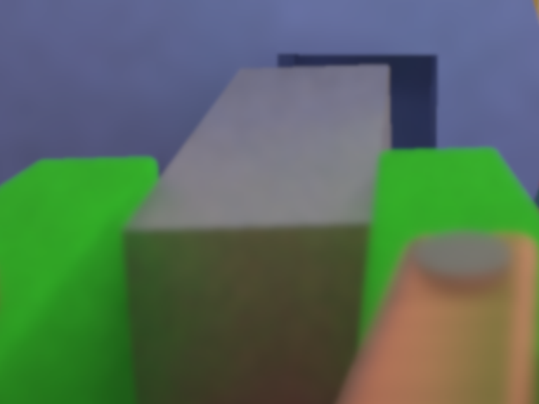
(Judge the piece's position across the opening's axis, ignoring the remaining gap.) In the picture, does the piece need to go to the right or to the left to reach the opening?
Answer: It needs to go to the right.
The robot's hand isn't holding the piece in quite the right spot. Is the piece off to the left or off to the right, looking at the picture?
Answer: It's off to the left.
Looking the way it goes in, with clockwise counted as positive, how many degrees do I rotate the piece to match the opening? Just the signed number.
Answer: +2
